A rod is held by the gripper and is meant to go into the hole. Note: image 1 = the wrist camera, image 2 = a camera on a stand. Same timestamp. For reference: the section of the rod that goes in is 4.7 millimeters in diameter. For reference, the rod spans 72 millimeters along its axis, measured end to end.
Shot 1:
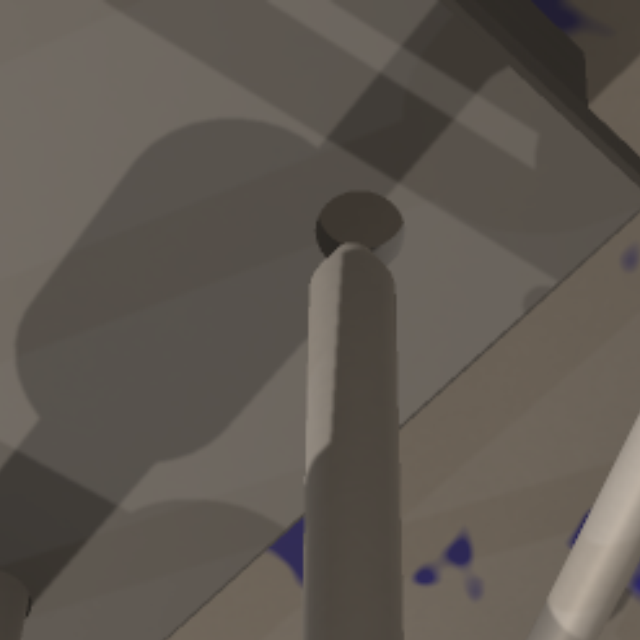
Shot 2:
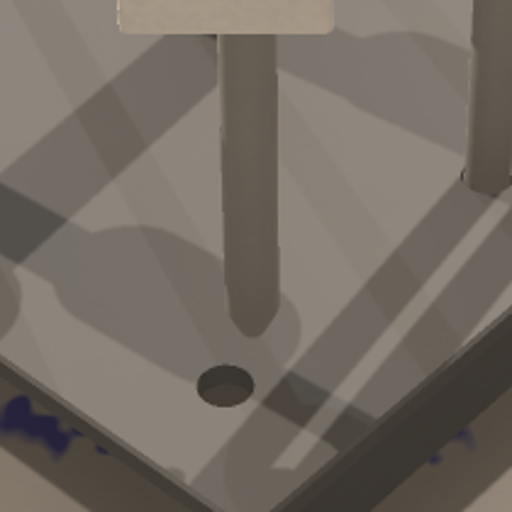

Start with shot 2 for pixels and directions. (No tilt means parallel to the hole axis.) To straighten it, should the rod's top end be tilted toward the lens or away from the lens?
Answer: Away from the lens, 2 degrees.
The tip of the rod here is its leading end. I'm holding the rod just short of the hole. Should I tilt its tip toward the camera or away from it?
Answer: Toward the camera.
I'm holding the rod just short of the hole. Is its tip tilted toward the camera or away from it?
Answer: Away from the camera.
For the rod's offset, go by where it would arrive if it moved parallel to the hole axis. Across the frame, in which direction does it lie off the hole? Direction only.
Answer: right
